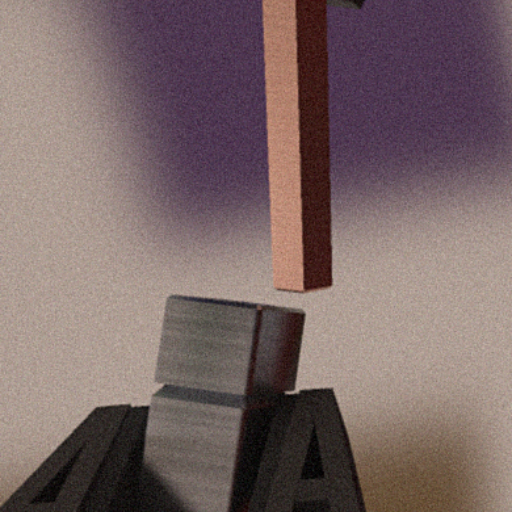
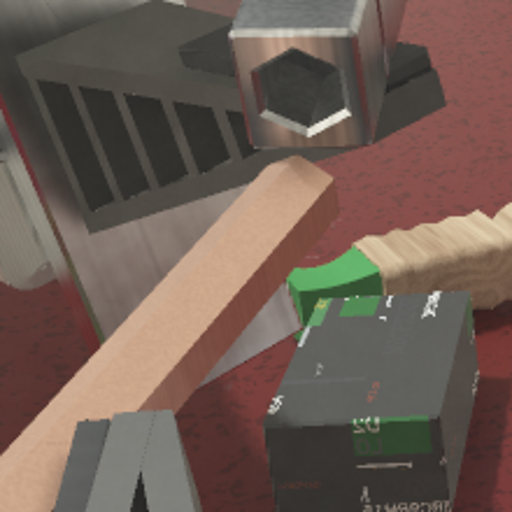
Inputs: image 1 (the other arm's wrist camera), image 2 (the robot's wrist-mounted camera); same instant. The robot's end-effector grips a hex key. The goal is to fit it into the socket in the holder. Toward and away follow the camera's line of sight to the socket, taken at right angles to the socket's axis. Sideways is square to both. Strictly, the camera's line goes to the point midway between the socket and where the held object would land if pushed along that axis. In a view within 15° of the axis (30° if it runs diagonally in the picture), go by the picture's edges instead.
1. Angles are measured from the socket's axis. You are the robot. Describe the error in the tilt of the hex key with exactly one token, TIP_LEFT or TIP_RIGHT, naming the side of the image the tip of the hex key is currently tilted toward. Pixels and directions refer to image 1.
TIP_RIGHT
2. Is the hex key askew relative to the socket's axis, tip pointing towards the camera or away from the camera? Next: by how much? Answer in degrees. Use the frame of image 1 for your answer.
Away, 16 degrees
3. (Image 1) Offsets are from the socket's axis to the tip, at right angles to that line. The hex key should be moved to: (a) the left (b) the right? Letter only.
a
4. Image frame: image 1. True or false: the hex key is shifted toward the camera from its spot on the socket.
True
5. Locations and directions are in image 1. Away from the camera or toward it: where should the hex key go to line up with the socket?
Away from it
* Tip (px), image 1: (303, 285)
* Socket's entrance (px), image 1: (239, 301)
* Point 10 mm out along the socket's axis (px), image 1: (254, 203)
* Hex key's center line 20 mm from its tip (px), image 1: (297, 79)
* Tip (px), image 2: (306, 186)
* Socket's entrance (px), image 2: (301, 92)
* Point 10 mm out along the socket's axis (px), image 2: (274, 173)
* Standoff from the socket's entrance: 2.4 mm
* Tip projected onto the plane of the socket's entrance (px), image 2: (312, 167)
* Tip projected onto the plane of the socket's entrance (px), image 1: (299, 309)
